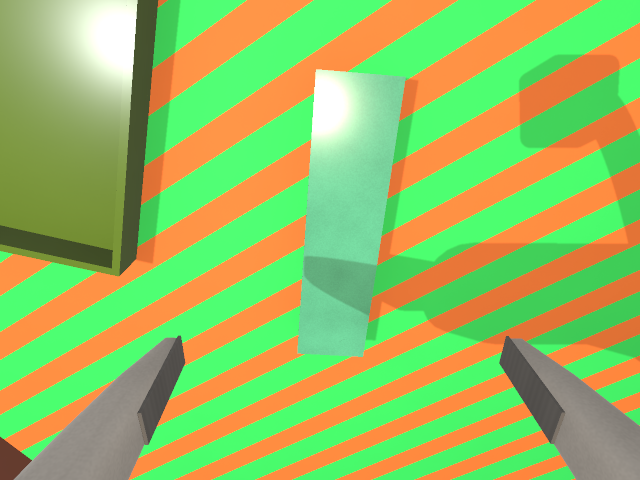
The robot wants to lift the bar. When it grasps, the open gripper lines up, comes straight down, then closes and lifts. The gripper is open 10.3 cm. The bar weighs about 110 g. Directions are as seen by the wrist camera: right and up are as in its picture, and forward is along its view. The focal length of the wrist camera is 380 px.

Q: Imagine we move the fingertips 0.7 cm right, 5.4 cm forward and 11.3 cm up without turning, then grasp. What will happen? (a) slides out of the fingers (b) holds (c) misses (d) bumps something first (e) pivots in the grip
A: b

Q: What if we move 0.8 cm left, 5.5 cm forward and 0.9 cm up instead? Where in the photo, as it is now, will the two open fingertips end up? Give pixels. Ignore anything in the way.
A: (209, 294) and (428, 295)

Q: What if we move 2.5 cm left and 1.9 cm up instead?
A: (106, 289) and (426, 290)
